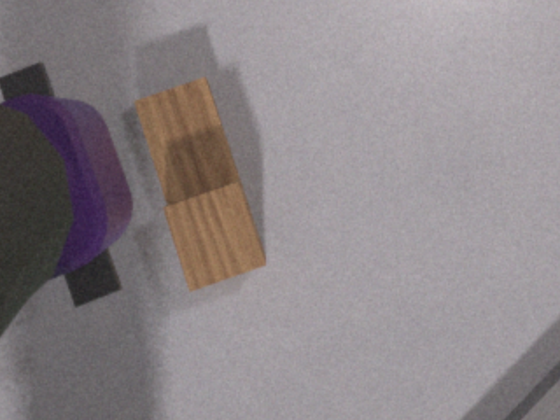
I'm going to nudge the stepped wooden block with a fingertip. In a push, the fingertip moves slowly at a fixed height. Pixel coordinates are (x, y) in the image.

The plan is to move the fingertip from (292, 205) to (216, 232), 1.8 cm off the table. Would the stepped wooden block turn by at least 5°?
Yes.
